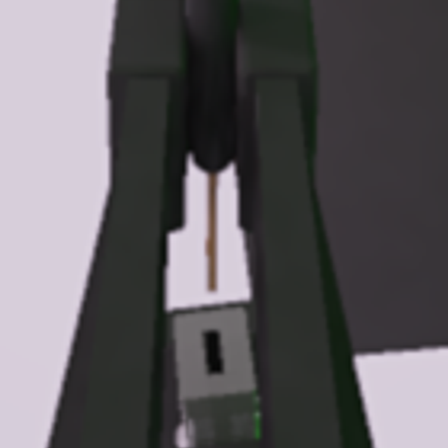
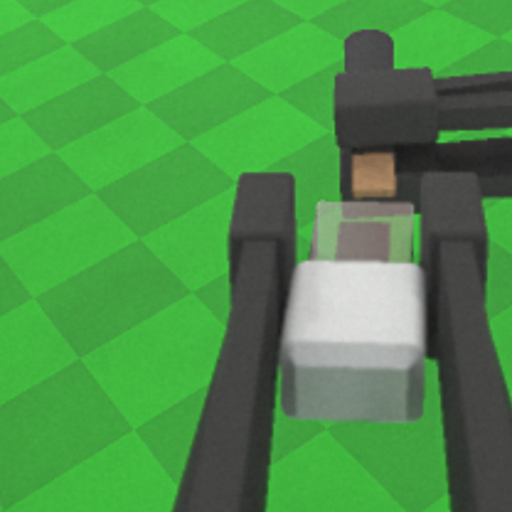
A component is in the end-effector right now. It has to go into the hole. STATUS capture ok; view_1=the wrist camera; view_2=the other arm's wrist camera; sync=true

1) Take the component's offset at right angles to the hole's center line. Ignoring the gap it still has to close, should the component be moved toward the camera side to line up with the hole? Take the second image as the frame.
Yes
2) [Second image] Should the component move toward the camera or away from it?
toward
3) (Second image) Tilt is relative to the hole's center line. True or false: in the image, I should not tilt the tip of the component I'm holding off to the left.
False
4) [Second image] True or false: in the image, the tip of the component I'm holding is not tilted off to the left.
True
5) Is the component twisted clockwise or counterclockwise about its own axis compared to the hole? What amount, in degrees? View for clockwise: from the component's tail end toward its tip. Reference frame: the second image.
3 degrees clockwise
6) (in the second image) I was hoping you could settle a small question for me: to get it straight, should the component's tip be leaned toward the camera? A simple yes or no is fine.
No
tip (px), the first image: [211, 275]
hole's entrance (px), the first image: [213, 351]
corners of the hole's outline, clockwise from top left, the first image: [202, 330], [219, 328], [224, 373], [206, 375]
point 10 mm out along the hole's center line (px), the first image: [204, 282]
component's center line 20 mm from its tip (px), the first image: [212, 113]
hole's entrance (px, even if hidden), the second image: [365, 228]
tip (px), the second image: [374, 193]
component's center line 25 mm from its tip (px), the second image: [372, 136]
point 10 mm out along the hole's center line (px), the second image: [367, 193]
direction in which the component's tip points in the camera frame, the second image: [0.00, 0.36, -0.93]
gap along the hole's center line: 11.7 mm
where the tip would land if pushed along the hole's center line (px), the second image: [371, 233]
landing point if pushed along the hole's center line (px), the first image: [221, 356]
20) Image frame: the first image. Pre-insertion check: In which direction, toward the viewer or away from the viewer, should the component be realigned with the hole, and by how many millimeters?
Away from the viewer, 0.9 mm
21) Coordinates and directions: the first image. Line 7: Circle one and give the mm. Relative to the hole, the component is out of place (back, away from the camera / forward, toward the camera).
Forward, toward the camera, 0.9 mm
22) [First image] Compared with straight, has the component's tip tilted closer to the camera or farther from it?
Closer to the camera.
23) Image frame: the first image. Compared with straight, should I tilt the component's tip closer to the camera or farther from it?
Farther from the camera.
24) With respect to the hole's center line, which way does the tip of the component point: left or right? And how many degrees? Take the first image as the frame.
6 degrees left
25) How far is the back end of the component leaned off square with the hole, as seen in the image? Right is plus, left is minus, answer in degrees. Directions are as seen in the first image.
6°
